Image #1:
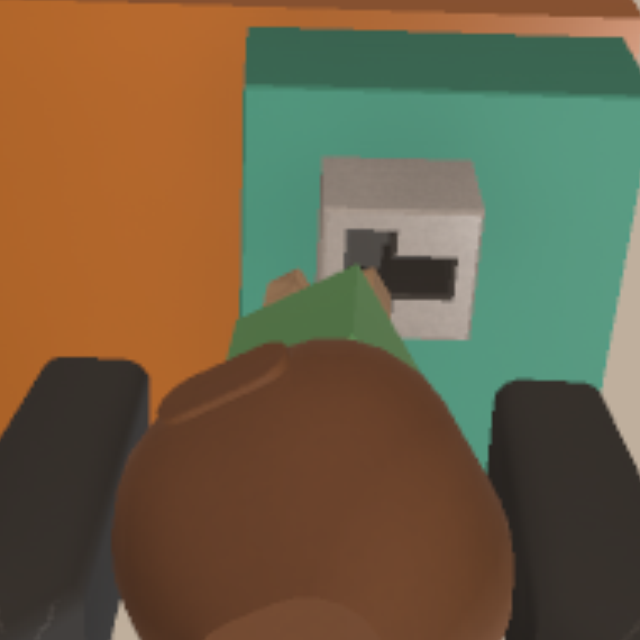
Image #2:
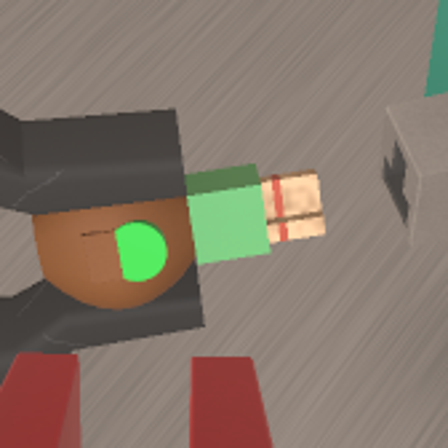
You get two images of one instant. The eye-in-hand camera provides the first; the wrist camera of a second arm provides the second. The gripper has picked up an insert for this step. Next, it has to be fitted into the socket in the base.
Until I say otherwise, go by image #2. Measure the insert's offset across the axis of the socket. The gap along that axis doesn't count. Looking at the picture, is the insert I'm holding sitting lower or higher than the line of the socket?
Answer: lower

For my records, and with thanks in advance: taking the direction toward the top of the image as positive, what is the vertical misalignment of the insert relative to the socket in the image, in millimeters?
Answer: -1 mm

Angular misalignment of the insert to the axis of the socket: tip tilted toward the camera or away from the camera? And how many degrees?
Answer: 10 degrees toward

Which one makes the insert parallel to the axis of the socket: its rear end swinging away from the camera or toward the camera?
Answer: toward

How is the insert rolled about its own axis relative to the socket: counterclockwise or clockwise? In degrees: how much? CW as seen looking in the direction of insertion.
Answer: 31 degrees counterclockwise

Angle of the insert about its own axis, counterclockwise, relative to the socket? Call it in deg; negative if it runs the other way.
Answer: 31

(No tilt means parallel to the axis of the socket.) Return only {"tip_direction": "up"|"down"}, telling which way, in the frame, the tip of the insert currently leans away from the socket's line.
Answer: {"tip_direction": "down"}

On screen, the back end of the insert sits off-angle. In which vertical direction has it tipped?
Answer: Up

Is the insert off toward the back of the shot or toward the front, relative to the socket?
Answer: Toward the back

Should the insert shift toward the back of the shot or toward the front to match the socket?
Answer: Toward the front
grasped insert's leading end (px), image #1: (337, 300)
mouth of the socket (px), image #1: (399, 278)
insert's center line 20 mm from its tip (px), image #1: (326, 417)
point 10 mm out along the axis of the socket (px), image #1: (407, 337)
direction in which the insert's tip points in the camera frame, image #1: [0.04, -0.31, 0.95]
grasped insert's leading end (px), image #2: (319, 198)
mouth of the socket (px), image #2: (397, 177)
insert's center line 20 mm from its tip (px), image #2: (204, 216)
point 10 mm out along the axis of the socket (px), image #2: (340, 189)
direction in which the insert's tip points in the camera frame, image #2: [0.99, -0.15, -0.02]
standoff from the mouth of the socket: 11 mm
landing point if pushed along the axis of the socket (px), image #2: (382, 184)
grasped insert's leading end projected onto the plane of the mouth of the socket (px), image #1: (333, 233)

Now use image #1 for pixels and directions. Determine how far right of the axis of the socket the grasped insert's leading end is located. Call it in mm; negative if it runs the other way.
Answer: -6
